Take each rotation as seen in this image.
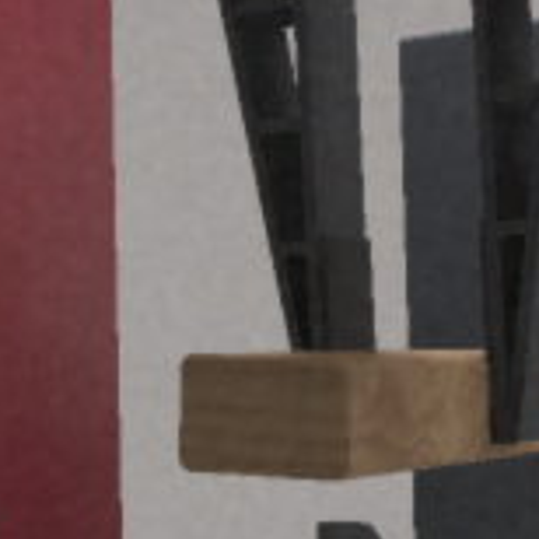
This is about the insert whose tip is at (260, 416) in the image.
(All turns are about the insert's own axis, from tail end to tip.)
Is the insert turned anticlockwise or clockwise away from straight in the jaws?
Clockwise
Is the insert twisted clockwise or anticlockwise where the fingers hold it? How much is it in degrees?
Clockwise, 5°
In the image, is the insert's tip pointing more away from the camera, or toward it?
Toward
